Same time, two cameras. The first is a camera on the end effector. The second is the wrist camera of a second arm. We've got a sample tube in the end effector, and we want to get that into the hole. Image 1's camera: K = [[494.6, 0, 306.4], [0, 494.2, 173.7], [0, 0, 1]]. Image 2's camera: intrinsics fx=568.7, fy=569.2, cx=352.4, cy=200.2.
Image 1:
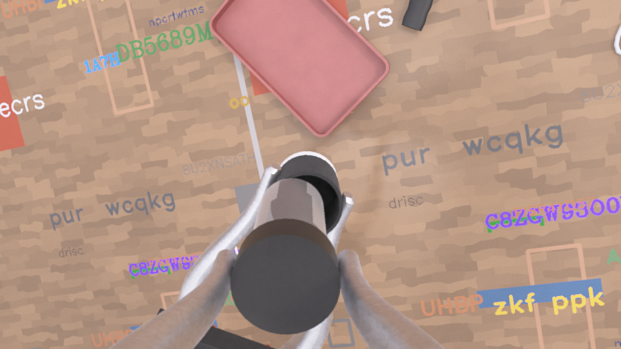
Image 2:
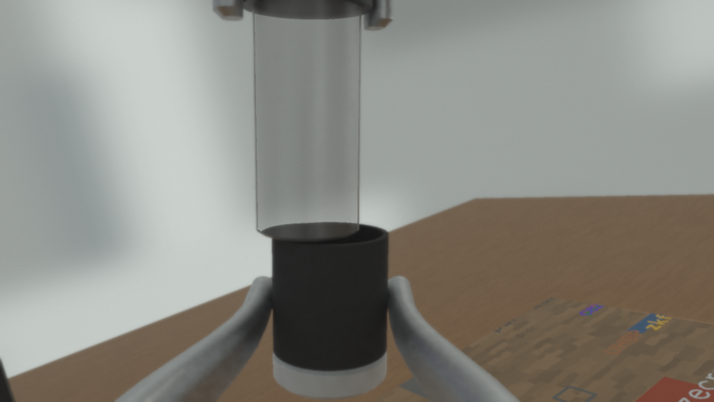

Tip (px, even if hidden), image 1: [292, 207]
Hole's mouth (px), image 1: [306, 206]
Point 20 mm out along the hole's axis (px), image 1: [306, 222]
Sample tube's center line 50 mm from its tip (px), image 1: [288, 255]
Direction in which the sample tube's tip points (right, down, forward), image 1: [0.00, -0.26, 0.96]
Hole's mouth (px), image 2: [330, 232]
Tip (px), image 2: [308, 231]
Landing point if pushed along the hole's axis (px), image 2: [308, 234]
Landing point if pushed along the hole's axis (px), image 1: [292, 207]
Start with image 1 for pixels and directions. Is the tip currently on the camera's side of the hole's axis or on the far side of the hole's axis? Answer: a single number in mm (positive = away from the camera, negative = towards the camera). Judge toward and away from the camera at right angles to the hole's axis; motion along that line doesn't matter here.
0.6
